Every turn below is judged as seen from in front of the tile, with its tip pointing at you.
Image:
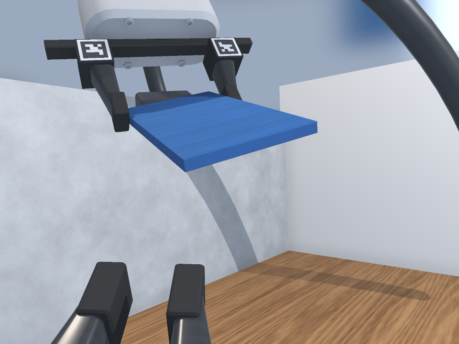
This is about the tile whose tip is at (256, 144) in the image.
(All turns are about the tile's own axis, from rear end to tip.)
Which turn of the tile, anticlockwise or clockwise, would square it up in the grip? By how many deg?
7° clockwise
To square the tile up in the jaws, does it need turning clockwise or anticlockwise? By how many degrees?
7° clockwise
